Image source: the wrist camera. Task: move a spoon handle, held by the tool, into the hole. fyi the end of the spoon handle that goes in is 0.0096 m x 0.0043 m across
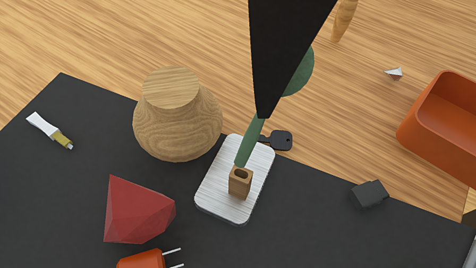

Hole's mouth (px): (241, 173)
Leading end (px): (238, 165)
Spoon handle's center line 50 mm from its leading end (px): (252, 133)
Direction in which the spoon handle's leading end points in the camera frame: [-0.18, 0.51, 0.84]
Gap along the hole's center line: 12.4 mm
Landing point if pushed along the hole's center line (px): (237, 172)
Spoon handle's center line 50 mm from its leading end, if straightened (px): (241, 131)
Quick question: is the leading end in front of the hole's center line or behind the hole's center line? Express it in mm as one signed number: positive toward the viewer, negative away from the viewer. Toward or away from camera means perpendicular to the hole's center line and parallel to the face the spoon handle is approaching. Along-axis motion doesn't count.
-0.9
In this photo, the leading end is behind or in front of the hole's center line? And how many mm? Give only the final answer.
Behind, 0.9 mm
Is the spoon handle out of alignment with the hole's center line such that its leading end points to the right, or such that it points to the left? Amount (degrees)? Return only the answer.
Left, 8°
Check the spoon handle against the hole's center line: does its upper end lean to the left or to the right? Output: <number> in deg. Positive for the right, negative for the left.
8
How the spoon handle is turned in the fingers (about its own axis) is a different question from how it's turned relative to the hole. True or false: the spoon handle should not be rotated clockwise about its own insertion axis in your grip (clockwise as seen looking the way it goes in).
True
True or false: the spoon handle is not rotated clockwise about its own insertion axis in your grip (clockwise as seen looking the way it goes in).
False
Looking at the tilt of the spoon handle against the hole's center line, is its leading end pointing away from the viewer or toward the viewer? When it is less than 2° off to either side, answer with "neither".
neither
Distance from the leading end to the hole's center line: 2.9 mm
